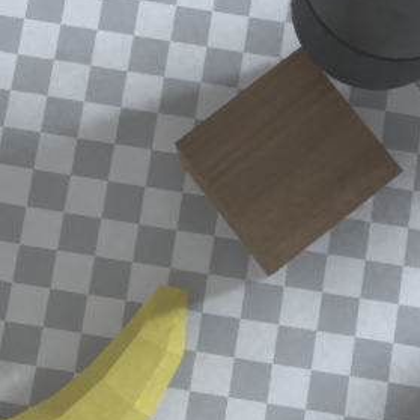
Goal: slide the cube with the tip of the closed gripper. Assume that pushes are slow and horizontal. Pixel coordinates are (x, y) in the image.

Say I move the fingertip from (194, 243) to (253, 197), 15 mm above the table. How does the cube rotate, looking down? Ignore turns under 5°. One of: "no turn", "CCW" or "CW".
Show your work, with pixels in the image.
In the image, it goes mostly right.
The center of mass is at (284, 167). Projected to the push's height, it's at (282, 172).
The push's line passes through the center of mass.
Pushing right, through the center of mass, slides it with almost no turn.
Answer: no turn
